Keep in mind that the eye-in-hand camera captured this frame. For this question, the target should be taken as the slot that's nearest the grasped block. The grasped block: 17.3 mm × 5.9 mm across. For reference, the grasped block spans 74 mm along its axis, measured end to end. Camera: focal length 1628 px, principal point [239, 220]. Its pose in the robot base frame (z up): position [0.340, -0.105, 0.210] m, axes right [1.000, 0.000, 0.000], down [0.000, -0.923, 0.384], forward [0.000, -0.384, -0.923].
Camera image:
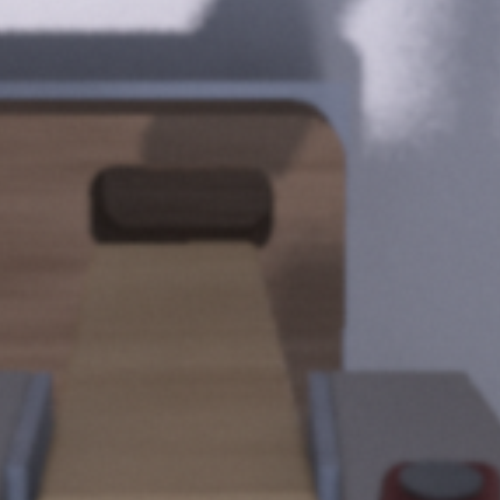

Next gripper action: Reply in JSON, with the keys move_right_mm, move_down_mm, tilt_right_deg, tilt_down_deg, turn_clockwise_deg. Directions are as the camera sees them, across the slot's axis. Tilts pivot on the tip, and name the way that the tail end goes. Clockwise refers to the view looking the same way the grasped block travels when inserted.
{"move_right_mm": -0.2, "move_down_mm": -2.7, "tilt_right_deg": -2, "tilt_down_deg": -2, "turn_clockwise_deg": 0}
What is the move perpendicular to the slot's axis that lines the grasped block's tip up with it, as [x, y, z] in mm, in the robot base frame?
[-0.2, 2.7, -0.7]
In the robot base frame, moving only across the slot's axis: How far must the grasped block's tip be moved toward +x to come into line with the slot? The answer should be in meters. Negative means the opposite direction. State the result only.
-0.0002
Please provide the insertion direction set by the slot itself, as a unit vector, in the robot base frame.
[0.00, -0.24, -0.97]
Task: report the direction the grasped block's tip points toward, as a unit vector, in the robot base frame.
[-0.04, -0.20, -0.98]
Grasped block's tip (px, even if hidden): [174, 270]
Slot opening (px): [181, 209]
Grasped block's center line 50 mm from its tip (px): [176, 418]
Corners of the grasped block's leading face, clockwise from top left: [97, 248], [251, 247], [251, 291], [97, 293]
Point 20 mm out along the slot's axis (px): [174, 236]
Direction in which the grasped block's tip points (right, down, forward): [-0.04, -0.19, 0.98]
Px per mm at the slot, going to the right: 8.3
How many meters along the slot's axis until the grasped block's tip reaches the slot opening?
Hard to tell from nearly end-on: about 0.0080 to 0.0280 m. A look from the side would settle it.
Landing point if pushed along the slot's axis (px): [183, 232]
